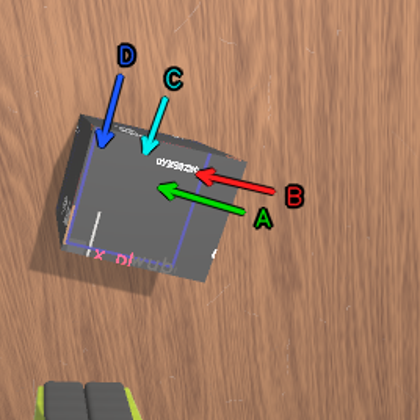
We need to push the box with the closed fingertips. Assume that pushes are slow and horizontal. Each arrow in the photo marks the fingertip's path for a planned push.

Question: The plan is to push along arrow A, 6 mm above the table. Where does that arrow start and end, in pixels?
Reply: From (242, 212) to (161, 187)

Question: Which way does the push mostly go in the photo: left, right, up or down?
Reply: left

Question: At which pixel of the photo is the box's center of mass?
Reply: (136, 189)

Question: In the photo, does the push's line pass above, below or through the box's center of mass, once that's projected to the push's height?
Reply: Through it

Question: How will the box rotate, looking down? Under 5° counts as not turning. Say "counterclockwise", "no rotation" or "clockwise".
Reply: no rotation
